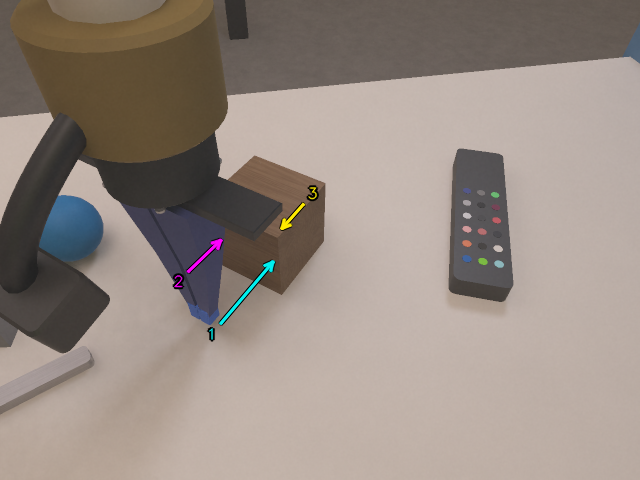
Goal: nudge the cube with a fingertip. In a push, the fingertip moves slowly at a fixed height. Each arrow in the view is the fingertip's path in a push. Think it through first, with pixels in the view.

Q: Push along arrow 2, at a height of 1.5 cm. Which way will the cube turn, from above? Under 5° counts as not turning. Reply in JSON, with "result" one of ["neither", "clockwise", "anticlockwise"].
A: Center of mass: (267, 224)
Path: (188, 271) to (220, 240)
Looking along the push, its line passes 3.1 cm left of the center of mass.
Pushing on the left turns it clockwise.
Answer: {"result": "clockwise"}
